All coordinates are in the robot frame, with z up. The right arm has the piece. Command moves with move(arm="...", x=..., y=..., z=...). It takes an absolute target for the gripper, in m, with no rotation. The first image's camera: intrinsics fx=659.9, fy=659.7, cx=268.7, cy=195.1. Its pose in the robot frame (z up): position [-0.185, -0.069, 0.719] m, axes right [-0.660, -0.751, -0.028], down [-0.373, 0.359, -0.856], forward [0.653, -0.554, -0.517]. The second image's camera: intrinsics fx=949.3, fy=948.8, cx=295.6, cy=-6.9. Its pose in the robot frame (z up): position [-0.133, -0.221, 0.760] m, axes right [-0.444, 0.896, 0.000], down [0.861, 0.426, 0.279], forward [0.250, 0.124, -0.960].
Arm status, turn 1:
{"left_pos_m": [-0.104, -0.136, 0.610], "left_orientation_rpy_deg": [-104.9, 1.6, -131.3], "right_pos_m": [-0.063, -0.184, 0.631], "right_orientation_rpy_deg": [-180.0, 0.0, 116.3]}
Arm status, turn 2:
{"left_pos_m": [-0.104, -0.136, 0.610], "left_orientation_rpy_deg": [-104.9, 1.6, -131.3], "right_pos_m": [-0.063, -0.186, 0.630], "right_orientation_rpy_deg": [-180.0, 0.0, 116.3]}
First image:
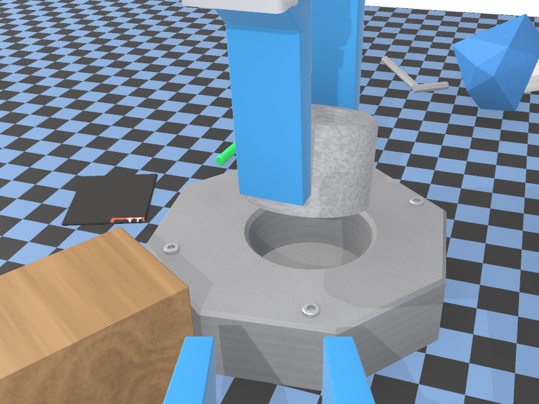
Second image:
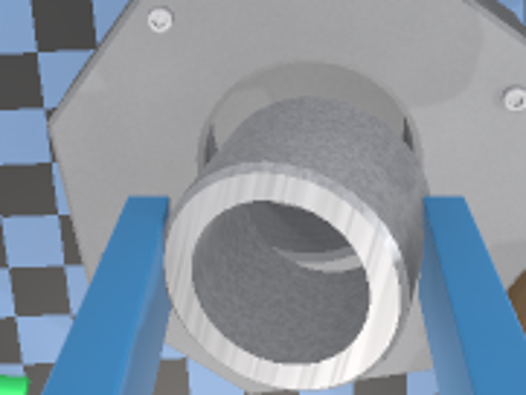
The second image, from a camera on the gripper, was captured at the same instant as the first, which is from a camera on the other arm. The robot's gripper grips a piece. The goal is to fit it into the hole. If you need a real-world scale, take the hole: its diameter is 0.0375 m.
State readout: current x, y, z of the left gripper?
[-0.104, -0.136, 0.610]
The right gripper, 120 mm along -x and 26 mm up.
move(arm="right", x=-0.183, y=-0.186, z=0.656)
